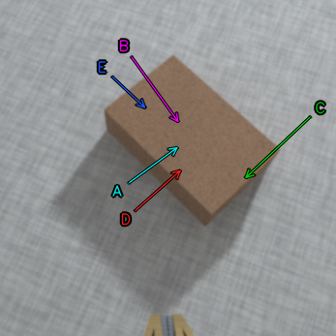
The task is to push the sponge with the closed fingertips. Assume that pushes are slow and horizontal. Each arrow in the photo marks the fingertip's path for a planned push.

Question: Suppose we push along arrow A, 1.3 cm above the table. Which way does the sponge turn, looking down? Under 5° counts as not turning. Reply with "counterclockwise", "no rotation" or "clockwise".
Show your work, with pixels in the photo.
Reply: The push goes from (128, 182) to (177, 147).
In the photo, it goes mostly right.
The center of mass is at (188, 138).
The push's line passes through the center of mass.
Pushing right, through the center of mass, slides it with almost no turn.
Answer: no rotation
